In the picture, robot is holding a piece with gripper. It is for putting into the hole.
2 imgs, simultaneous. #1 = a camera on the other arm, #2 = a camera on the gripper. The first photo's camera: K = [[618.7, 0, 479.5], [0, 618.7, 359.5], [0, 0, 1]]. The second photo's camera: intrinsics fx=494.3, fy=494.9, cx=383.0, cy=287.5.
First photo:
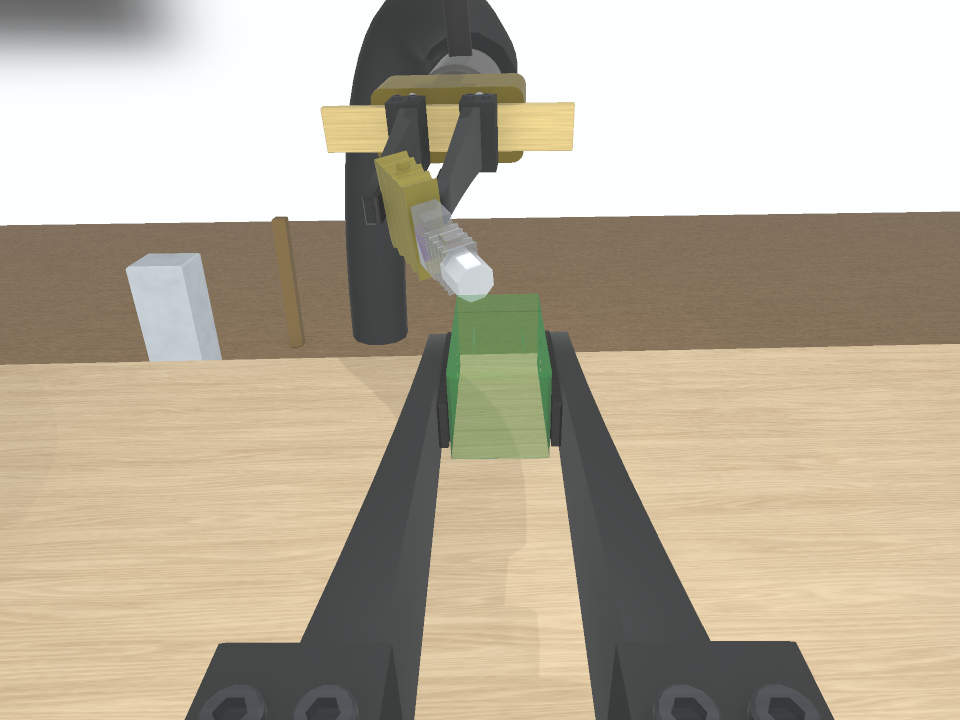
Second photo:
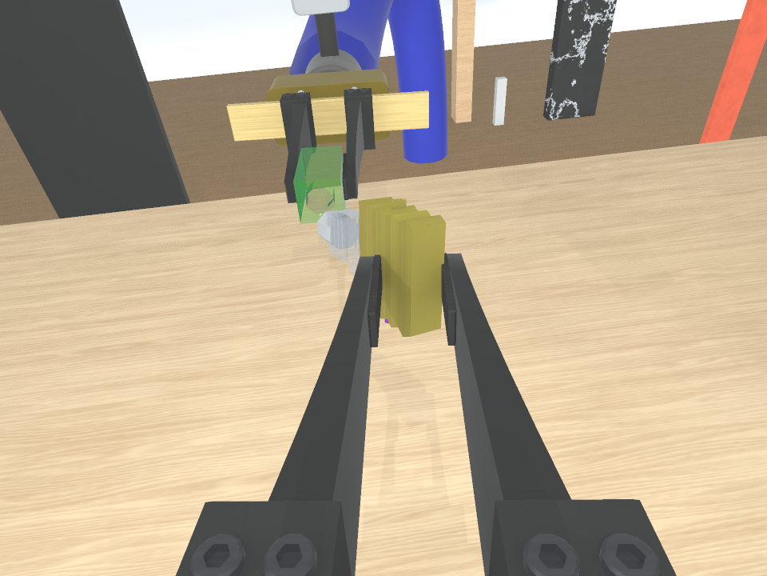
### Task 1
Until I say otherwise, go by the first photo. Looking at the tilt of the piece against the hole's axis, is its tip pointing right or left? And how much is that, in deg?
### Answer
Right, 27 deg
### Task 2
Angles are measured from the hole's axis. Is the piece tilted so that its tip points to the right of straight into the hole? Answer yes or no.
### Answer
yes
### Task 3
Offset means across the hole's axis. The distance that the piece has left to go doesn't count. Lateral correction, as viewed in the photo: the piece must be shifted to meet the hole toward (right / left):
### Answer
Right
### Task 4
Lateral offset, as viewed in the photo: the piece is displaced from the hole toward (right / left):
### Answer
Left
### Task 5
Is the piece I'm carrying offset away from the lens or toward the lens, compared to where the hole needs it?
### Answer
It's offset toward the lens.
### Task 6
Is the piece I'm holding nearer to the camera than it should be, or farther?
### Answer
It's nearer than it should be.
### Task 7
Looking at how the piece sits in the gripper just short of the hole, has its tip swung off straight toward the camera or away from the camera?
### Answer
Its tip has swung 10° away from the camera.
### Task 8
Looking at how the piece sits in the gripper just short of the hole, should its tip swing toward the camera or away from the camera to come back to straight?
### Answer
Its tip should swing 10° toward the camera.
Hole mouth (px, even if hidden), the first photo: (498, 331)
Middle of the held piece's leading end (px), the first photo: (476, 284)
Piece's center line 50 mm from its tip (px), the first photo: (414, 217)
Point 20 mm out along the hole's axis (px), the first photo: (497, 301)
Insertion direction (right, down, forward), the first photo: [-0.02, 0.47, -0.88]
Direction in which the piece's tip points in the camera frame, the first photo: [0.44, 0.56, -0.70]
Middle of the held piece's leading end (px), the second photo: (331, 225)
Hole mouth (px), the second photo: (319, 201)
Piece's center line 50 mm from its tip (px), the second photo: (394, 262)
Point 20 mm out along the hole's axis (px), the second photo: (317, 223)
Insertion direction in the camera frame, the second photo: [-0.05, -0.58, 0.81]
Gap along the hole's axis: 2.8 cm
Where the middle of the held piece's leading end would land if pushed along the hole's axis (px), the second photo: (333, 195)
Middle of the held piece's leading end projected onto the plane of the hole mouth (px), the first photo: (473, 322)
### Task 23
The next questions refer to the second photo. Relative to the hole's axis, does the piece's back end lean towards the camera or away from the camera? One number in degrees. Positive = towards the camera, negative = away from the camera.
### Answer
17
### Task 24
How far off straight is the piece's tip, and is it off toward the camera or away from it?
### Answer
17°, away from the camera
